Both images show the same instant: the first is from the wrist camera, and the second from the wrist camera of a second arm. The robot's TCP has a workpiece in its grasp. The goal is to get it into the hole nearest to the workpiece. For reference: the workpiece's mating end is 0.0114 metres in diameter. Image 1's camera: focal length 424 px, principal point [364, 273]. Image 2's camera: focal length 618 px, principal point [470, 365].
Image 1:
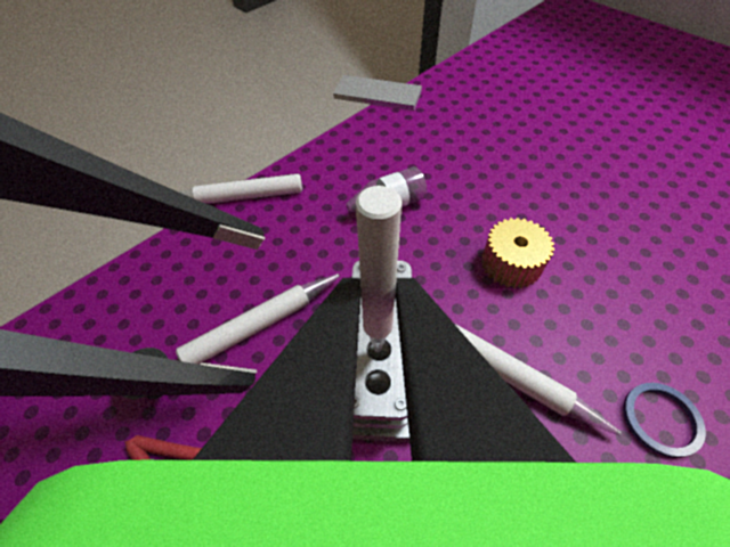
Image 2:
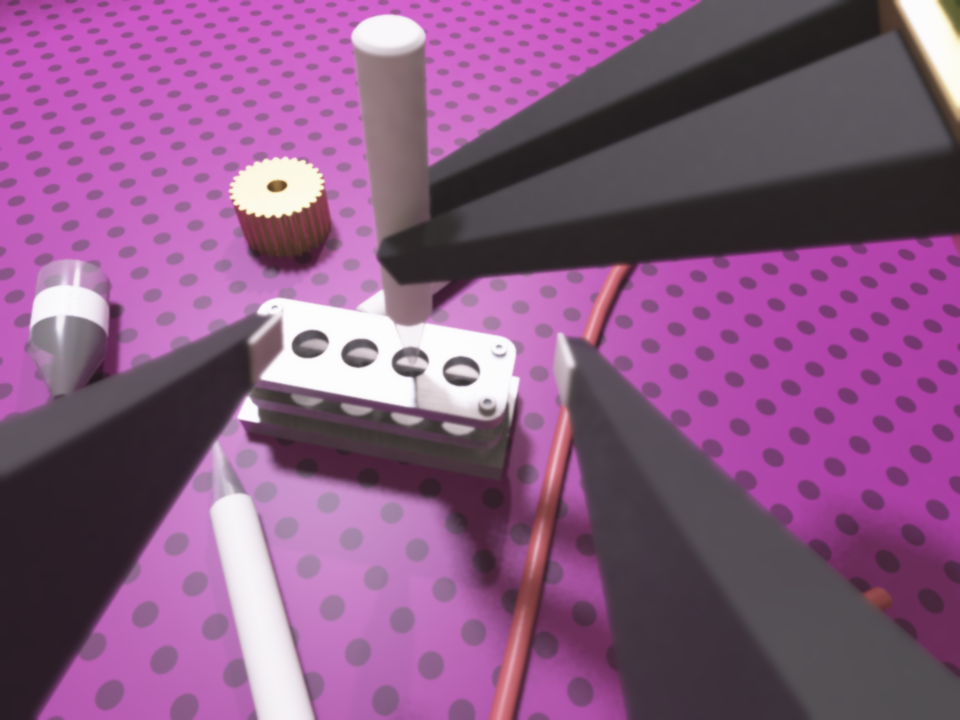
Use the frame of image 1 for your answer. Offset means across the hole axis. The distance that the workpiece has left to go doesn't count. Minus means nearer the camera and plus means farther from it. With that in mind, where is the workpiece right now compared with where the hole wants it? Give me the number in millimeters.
-1.0 mm

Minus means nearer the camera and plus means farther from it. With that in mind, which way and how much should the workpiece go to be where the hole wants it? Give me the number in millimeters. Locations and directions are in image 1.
+1.0 mm

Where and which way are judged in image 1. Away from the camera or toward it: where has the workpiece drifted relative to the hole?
Toward it

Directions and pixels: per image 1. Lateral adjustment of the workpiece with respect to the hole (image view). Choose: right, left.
Right
